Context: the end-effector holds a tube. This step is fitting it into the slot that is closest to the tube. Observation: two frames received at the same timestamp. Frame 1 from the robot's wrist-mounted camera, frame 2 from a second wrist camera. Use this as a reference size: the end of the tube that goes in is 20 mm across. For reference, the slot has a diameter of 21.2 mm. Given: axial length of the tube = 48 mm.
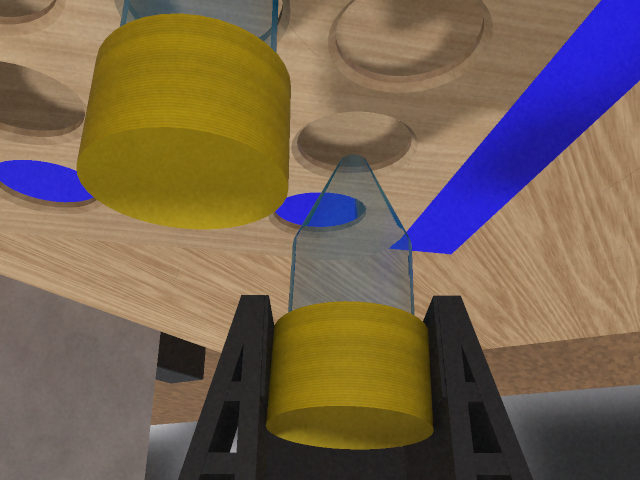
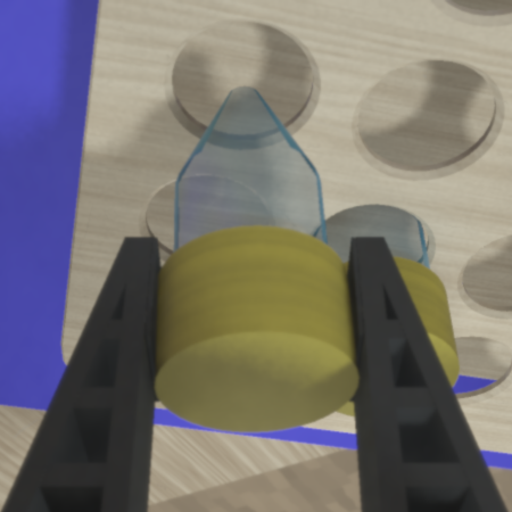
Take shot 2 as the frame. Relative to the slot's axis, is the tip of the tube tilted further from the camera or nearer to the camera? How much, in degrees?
7° nearer
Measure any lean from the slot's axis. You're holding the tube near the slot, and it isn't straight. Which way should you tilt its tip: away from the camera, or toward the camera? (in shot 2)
away
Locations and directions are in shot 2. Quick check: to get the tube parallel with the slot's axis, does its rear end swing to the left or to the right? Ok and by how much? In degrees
2° left
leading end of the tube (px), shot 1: (353, 163)
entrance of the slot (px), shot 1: (354, 149)
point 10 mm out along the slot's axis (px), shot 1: (355, 196)
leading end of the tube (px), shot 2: (243, 99)
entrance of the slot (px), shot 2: (242, 88)
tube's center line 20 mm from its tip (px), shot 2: (248, 202)
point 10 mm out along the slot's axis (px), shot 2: (241, 130)
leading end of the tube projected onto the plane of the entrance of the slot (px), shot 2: (244, 87)
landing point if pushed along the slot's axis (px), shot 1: (353, 149)
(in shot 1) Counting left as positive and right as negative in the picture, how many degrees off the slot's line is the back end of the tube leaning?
2°
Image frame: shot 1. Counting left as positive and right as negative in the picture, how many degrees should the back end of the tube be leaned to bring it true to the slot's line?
-2°
